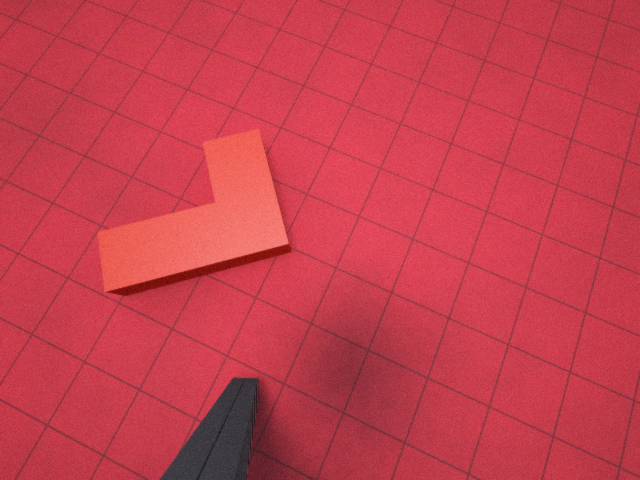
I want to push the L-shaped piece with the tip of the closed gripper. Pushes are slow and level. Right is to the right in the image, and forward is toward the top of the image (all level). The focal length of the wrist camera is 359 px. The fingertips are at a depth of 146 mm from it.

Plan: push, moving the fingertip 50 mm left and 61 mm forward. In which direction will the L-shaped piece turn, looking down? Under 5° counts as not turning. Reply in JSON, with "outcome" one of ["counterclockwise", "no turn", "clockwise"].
{"outcome": "clockwise"}

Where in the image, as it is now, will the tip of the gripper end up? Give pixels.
(143, 241)

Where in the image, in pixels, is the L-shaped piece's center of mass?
(211, 222)

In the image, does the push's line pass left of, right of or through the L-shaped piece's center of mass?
Left of it

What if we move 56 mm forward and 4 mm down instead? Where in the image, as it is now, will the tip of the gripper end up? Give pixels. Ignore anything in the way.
(254, 255)

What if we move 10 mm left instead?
(222, 387)
